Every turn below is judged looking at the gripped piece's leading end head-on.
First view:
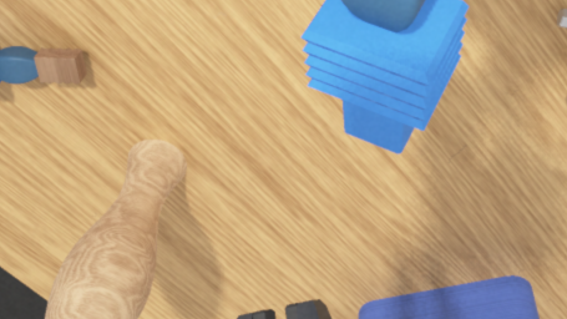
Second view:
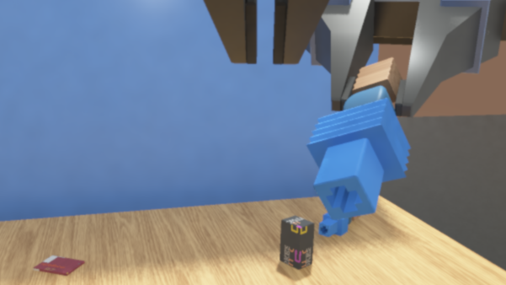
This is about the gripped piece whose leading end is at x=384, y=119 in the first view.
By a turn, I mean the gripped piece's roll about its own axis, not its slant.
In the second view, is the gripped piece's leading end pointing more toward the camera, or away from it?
toward

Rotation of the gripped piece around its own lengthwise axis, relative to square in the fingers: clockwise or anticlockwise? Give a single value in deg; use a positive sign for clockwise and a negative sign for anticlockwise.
-24

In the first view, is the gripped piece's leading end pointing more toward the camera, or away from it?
away
